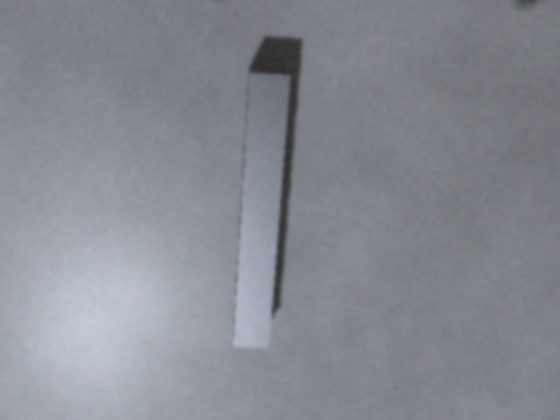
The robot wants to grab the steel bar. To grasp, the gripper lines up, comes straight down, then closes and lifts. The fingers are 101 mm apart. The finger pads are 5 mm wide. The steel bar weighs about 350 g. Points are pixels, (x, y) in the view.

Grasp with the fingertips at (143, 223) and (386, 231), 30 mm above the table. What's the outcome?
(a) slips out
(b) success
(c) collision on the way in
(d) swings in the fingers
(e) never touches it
e
